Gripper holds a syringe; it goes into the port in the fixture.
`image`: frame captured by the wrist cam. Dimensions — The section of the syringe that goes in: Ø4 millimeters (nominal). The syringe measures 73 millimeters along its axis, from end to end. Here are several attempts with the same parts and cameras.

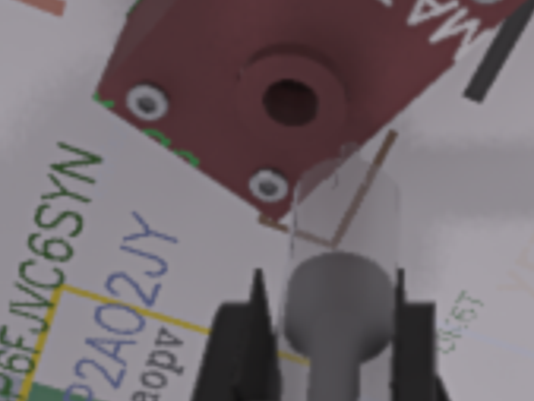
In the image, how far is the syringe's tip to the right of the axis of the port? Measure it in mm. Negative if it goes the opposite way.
+8.9
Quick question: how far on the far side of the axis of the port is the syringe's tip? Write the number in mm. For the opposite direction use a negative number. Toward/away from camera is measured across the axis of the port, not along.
+5.8
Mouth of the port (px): [291, 103]

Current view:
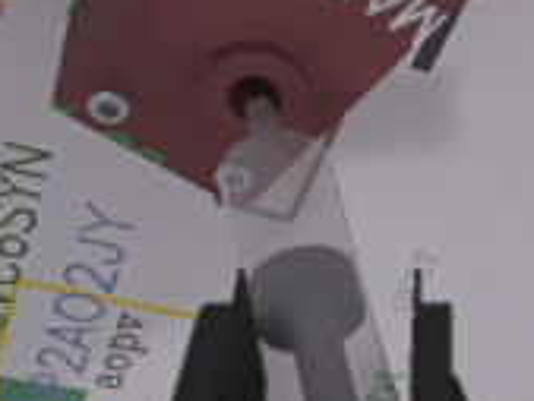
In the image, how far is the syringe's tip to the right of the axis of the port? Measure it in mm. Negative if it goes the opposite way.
+0.6
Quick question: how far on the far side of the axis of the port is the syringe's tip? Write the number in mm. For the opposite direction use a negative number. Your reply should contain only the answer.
-1.4
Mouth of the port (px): [254, 99]

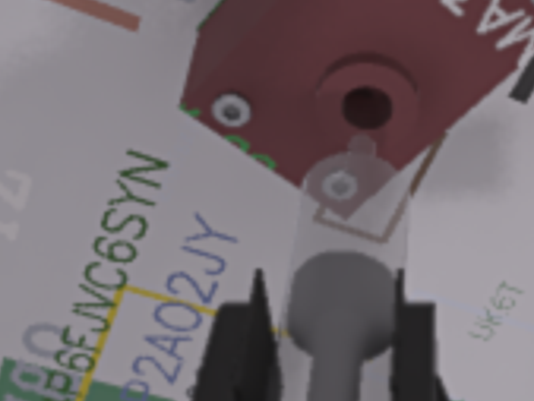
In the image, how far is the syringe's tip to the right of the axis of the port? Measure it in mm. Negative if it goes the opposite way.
-0.5
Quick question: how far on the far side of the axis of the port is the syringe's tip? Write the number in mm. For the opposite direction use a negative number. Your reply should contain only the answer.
-0.4
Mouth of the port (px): [367, 108]

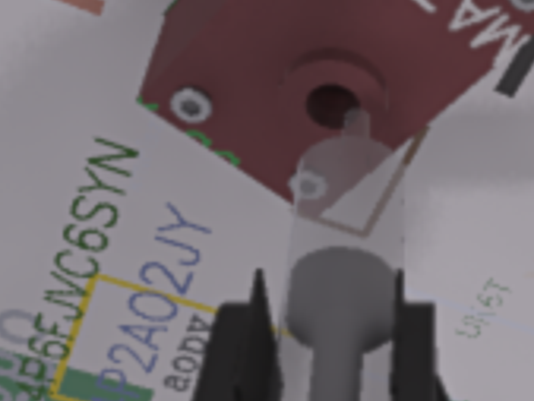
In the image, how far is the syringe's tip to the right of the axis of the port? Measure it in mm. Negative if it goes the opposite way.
+3.4
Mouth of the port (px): [333, 106]

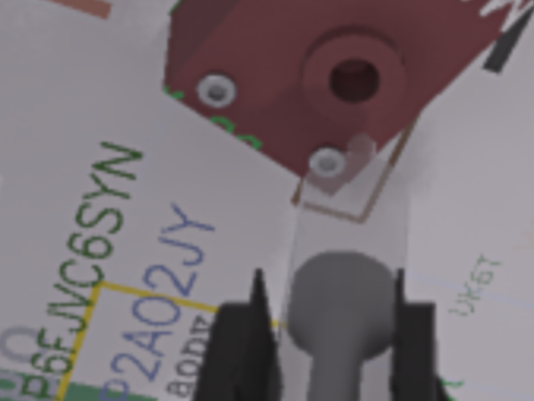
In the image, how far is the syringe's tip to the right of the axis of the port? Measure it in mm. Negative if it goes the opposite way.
+0.1
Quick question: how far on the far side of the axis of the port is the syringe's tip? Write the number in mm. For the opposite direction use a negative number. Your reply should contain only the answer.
+2.3
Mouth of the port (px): [354, 81]

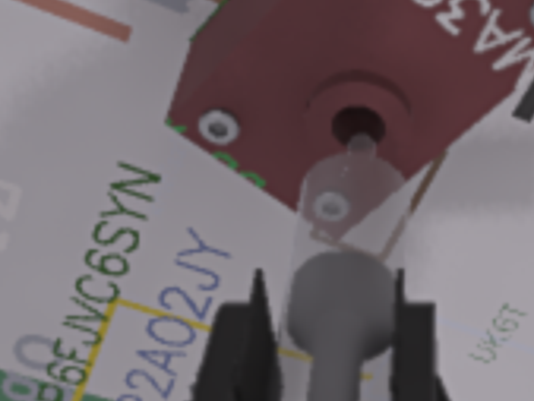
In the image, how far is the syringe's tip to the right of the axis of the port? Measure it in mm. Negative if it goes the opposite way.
+0.7
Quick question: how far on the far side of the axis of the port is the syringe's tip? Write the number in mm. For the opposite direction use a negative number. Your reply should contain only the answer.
+0.9
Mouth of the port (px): [358, 128]

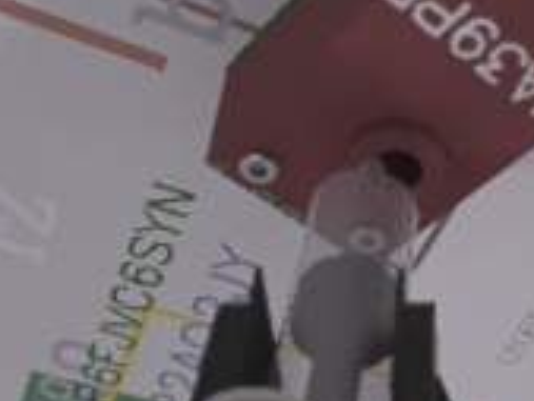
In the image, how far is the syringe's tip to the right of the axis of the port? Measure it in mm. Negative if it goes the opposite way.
-3.2
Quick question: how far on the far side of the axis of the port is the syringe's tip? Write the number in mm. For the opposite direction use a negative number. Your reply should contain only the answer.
-0.5
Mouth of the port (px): [396, 171]

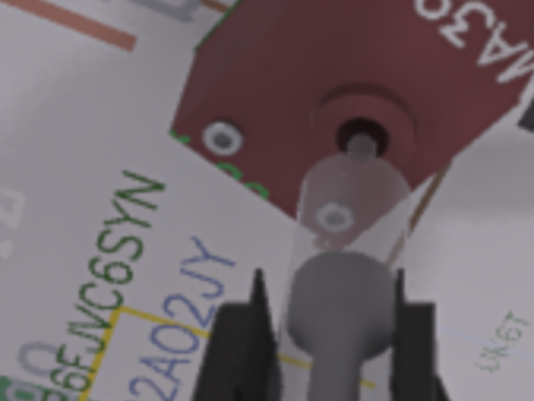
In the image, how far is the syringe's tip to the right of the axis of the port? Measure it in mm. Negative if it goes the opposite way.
0.0
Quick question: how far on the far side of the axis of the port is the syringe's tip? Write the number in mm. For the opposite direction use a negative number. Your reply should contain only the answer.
0.0
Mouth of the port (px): [362, 140]
